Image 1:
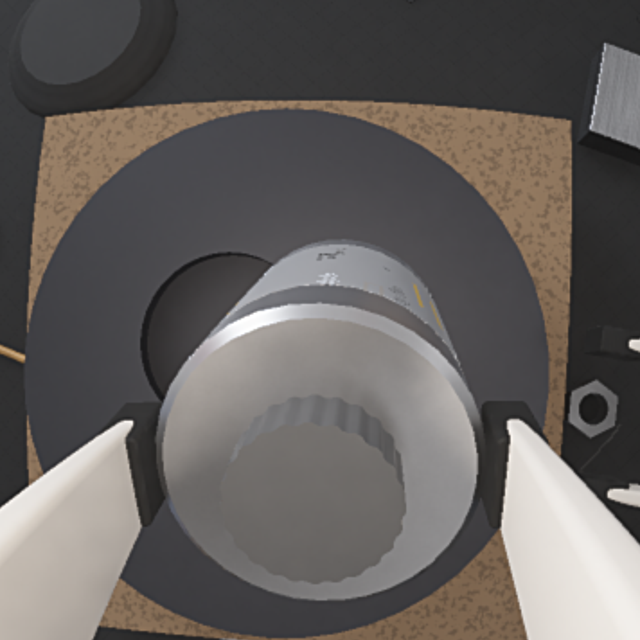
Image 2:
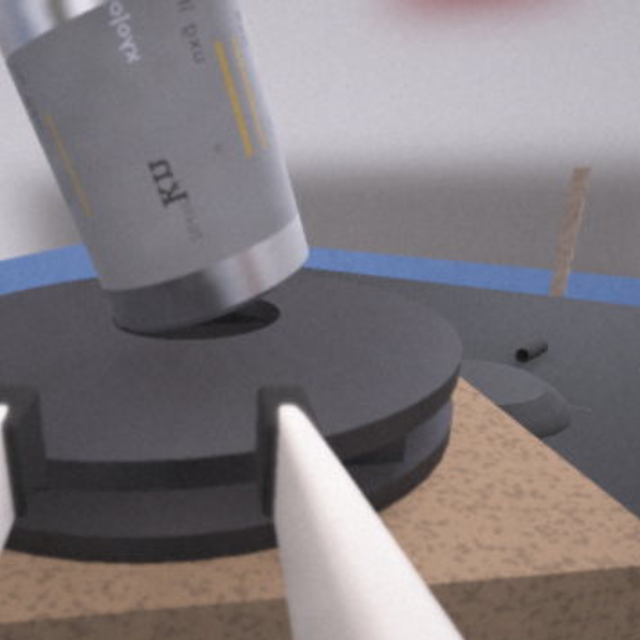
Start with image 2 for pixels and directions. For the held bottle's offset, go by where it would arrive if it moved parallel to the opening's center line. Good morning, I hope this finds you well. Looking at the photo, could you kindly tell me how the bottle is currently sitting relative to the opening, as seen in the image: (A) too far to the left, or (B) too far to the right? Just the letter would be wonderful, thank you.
B
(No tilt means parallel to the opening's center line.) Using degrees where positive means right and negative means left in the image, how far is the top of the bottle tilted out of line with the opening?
-17°
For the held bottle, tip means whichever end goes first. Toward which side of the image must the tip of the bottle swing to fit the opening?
Left
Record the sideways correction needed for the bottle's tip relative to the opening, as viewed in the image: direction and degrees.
Left, 17°
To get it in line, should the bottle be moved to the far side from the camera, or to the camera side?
To the far side from the camera, 41.1 mm.
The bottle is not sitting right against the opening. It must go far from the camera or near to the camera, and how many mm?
Far from the camera, by 41.1 mm.
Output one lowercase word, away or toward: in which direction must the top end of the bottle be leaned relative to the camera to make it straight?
away
